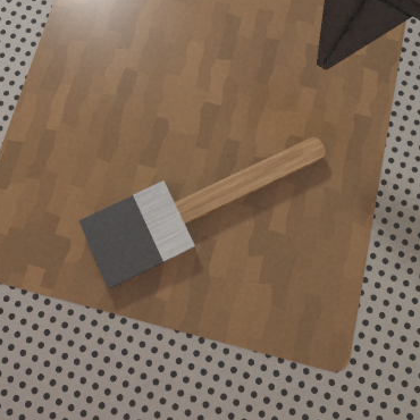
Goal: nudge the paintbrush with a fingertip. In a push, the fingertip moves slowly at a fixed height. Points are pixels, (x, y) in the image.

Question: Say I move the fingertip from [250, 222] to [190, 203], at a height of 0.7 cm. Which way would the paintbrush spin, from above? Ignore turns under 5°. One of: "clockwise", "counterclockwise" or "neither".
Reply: counterclockwise
